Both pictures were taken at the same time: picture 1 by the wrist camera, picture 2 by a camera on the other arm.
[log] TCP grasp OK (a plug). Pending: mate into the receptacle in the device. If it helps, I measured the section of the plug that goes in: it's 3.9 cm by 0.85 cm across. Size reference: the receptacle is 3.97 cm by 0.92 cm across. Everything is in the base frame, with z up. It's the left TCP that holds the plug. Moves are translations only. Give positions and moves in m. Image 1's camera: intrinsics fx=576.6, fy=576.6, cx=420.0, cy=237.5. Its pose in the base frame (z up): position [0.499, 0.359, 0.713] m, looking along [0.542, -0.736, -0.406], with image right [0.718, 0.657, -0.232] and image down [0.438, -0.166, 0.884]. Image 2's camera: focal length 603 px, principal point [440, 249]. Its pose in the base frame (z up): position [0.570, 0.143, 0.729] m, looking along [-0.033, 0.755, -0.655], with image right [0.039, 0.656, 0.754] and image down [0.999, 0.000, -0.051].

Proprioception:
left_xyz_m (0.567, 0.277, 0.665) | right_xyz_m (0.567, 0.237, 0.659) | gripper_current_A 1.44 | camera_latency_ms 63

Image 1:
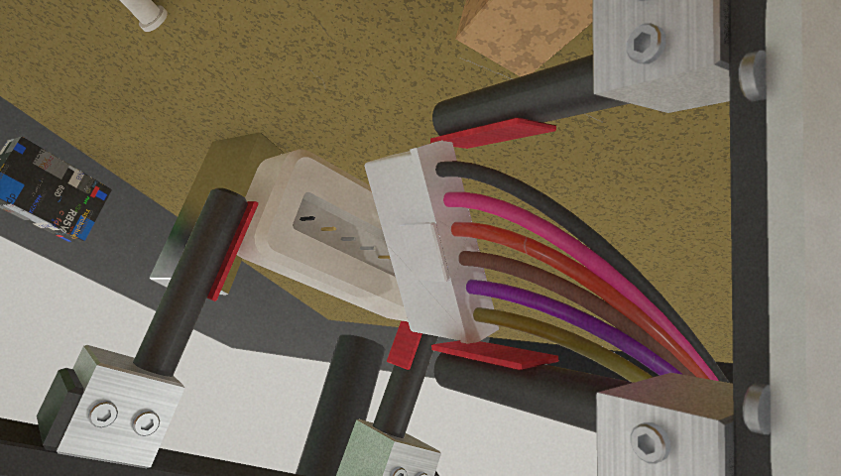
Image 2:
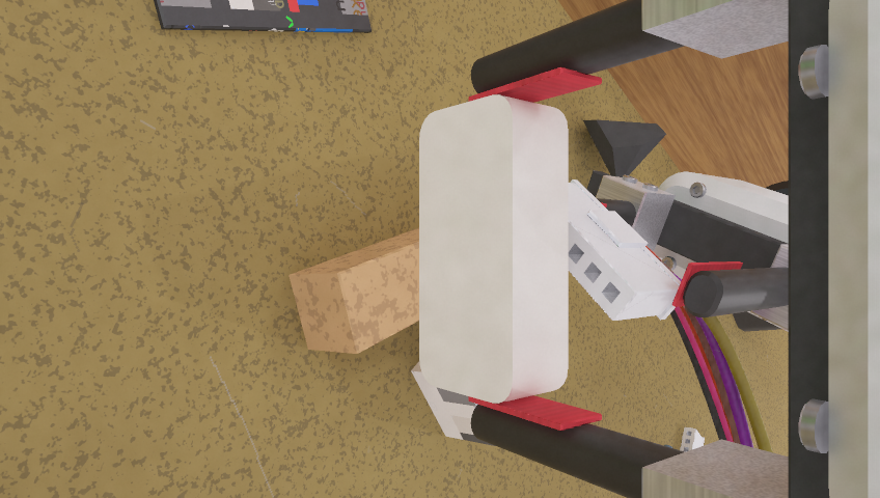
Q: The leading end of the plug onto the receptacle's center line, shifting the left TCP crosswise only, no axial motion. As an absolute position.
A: (0.567, 0.277, 0.665)
